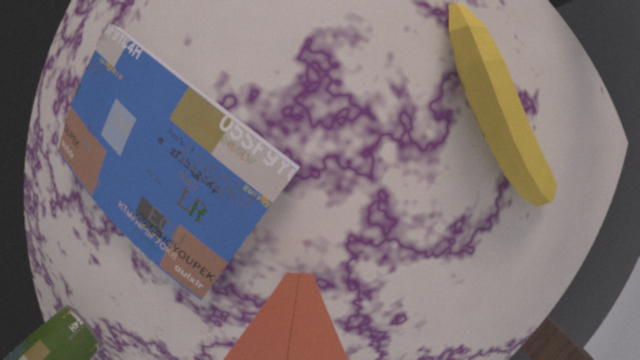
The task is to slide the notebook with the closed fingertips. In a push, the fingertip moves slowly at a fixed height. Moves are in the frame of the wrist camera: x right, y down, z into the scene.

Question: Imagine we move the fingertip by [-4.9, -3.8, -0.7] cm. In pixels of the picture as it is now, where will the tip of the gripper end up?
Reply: [203, 209]

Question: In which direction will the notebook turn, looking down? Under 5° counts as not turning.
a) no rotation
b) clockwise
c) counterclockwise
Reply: a

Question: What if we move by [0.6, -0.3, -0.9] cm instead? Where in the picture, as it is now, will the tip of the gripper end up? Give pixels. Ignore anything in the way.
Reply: [311, 281]

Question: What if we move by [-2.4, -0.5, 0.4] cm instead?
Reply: [256, 267]
